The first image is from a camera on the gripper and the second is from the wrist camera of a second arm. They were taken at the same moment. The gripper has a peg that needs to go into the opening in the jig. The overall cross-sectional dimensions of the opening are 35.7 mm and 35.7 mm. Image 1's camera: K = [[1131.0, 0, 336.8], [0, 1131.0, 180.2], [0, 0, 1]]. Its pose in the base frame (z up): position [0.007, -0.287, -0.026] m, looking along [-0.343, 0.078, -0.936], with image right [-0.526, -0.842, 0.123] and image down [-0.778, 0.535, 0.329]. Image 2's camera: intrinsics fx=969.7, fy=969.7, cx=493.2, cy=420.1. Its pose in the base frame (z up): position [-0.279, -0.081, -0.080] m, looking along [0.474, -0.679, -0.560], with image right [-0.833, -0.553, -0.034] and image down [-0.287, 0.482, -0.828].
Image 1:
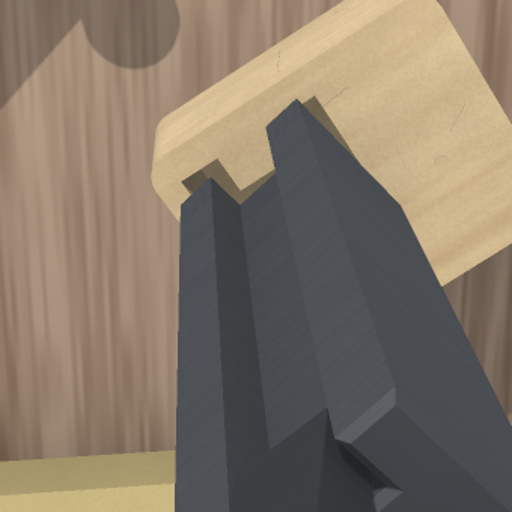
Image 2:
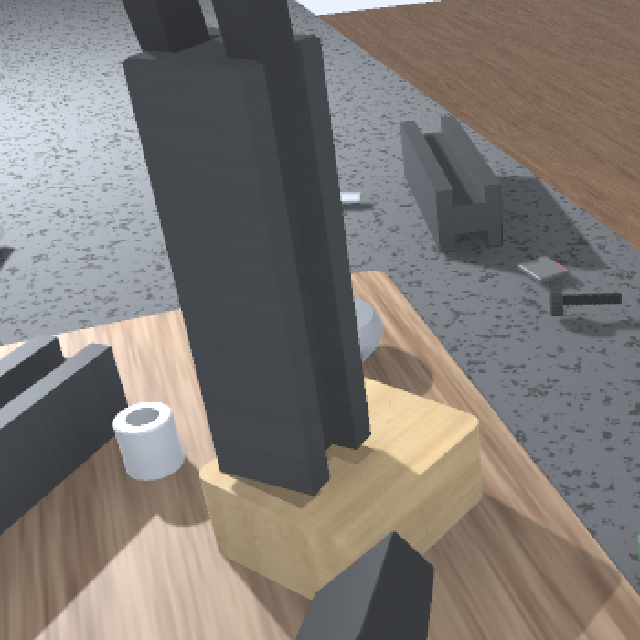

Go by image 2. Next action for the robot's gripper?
Roll the peg 10 degrees clockwise, as seen from its tail end. Then slide it straight in.
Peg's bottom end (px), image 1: (291, 203)
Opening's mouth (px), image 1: (290, 200)
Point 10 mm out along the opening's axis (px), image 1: (294, 216)
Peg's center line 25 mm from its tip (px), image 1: (302, 245)
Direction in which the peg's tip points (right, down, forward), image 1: [-0.12, -0.33, 0.94]
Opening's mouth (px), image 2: (298, 460)
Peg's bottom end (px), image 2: (297, 455)
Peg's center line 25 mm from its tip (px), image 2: (286, 390)
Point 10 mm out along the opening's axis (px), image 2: (294, 435)
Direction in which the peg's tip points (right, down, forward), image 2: [0.03, 0.83, 0.56]
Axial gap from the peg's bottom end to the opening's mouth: 2.1 mm
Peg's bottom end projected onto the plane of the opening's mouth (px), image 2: (298, 460)
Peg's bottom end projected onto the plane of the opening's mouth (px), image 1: (291, 200)
